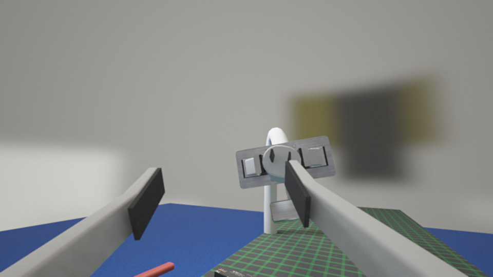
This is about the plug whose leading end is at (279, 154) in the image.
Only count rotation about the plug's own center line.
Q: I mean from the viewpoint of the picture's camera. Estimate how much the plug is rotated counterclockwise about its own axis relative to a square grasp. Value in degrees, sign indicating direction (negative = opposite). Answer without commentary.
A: -19
